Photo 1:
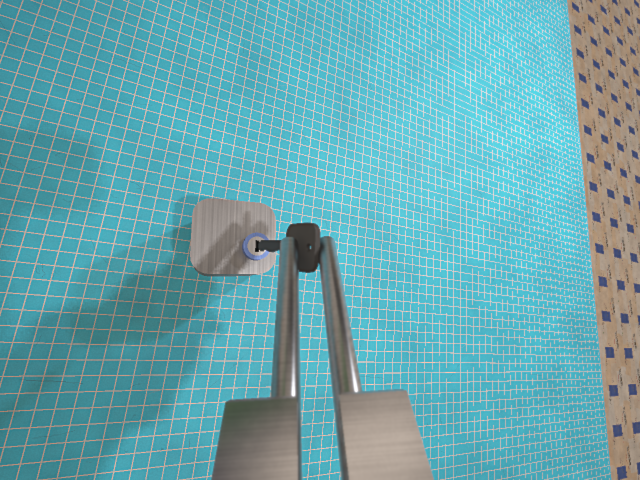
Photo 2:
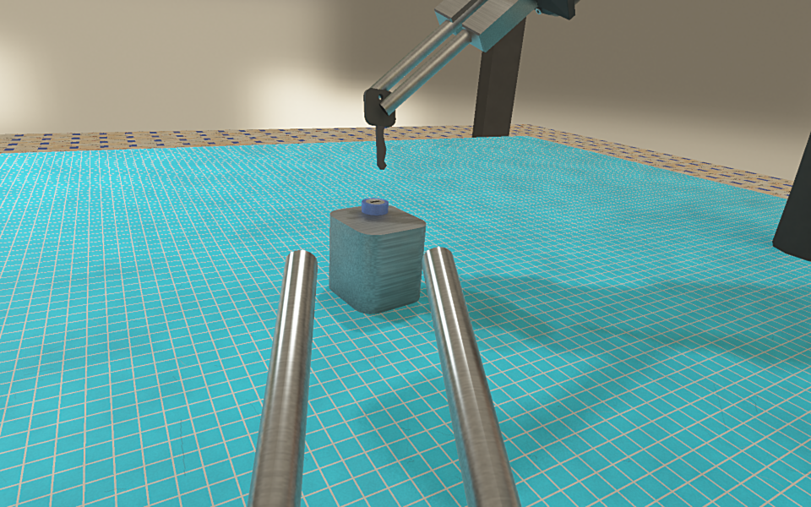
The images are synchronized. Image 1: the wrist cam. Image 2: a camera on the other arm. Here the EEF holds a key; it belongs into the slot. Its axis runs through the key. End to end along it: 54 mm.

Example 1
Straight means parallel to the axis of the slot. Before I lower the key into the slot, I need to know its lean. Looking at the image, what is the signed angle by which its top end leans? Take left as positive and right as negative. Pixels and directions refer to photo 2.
5°
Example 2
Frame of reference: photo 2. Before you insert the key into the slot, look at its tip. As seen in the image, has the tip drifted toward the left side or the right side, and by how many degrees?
The right side, 5 degrees
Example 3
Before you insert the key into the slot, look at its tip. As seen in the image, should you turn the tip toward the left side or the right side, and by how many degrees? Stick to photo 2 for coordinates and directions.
The left side, 5 degrees
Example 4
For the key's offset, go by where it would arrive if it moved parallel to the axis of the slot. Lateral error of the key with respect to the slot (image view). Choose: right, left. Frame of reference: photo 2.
Right
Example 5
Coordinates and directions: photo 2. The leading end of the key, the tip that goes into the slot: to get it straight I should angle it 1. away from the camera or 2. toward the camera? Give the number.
1
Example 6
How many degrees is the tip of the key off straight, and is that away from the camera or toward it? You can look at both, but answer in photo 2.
20°, toward the camera
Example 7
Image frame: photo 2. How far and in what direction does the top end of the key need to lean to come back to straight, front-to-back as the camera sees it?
20° toward the camera
